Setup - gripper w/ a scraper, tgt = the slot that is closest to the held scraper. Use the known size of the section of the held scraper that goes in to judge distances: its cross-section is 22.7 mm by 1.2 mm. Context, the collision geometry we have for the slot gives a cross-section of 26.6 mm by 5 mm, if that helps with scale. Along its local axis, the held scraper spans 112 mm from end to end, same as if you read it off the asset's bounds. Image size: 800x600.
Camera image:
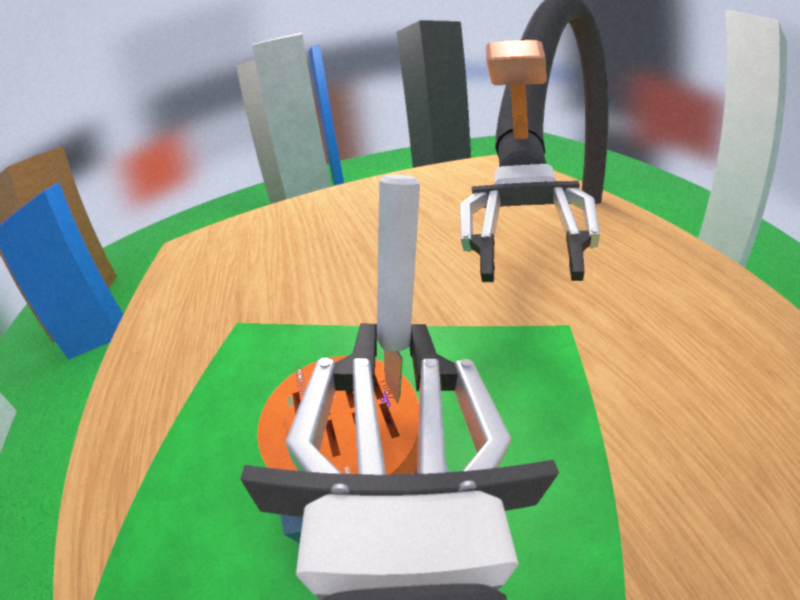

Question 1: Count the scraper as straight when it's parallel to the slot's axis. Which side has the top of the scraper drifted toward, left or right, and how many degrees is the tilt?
Right, 11°

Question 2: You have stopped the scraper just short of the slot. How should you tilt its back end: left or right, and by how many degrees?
Left, 11°

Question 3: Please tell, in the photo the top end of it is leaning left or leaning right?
right

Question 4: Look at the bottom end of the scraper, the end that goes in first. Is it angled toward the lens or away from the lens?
toward

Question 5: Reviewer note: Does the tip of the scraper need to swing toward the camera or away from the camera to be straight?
The tip needs to swing 8° away from the camera.

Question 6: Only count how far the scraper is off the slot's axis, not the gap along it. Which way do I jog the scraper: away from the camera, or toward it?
toward

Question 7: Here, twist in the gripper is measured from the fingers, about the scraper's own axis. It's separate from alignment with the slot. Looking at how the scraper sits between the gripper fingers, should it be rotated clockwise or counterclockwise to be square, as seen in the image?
Clockwise

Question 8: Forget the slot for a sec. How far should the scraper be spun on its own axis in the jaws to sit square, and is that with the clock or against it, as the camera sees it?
19 degrees with the clock

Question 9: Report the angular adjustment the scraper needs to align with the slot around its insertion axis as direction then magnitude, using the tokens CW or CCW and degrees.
CW 3

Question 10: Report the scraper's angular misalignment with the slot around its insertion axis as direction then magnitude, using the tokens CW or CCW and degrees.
CCW 3

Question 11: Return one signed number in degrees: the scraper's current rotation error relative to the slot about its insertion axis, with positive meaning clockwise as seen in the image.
-3

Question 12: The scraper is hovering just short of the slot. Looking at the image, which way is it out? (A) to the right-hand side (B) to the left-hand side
A
